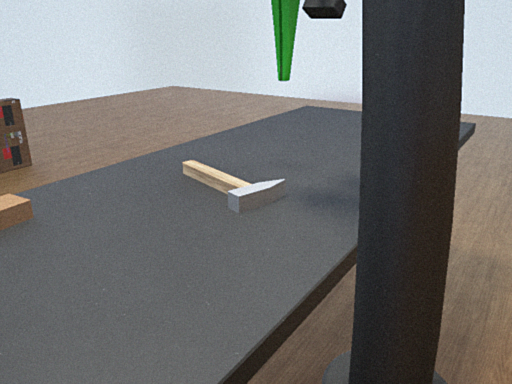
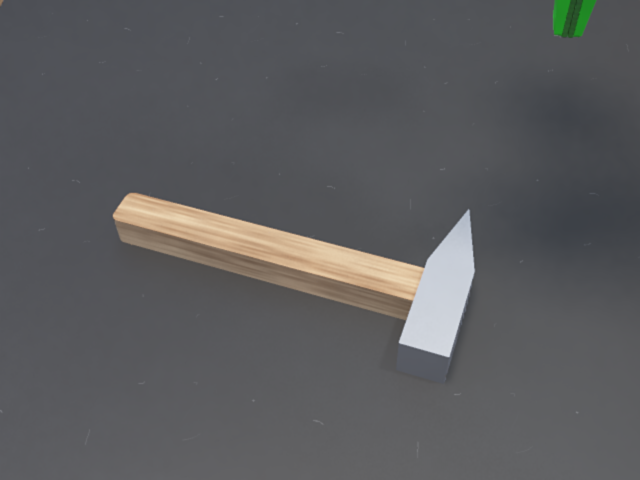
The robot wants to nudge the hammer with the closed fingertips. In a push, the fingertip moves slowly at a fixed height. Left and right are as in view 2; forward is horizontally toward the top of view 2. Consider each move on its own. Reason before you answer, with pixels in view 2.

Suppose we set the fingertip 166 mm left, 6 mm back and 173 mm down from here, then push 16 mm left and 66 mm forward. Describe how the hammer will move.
Center of mass: [421, 297]
Path: [210, 296] to [193, 210]
Looking along the push, its line passes 115 mm left of the center of mass.
Pushing on the left turns it clockwise.
Answer: It slides, and turns clockwise by about 15° (seen from above).

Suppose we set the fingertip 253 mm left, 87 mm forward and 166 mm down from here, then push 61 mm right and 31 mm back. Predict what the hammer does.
Center of mass: [421, 297]
Path: [84, 174] to [174, 209]
Looking along the push, its line passes 7 mm right of the center of mass.
The fingertip meets that side 46° from head-on, so it slides along it, and the force ends up near the center of mass.
Answer: It slides along with almost no turn.
